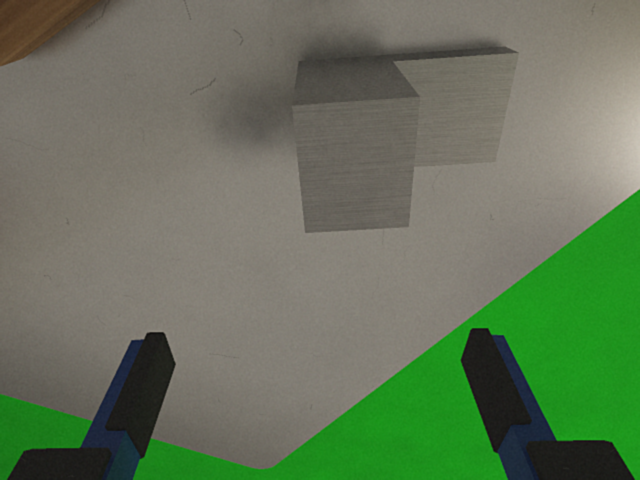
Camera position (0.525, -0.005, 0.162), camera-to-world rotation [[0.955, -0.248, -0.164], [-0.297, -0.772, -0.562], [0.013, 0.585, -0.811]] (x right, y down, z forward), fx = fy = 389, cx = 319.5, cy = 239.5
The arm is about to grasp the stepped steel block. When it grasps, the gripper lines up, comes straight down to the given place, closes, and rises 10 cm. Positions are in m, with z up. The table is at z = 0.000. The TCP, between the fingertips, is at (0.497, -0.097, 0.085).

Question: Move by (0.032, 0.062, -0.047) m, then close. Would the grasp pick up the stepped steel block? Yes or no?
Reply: Yes

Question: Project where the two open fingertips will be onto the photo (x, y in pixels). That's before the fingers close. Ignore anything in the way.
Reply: (207, 71) and (506, 69)

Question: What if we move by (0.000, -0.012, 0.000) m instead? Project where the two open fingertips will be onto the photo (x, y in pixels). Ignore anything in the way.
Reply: (190, 370) and (467, 367)

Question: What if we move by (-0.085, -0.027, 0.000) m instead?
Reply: (8, 437) and (245, 434)

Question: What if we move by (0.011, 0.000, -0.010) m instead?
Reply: (212, 314) and (489, 311)

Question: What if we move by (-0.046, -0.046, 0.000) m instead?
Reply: (127, 444) and (357, 441)

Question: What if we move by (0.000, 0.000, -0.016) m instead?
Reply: (185, 309) and (449, 306)

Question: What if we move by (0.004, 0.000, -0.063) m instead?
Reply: (221, 229) and (427, 227)
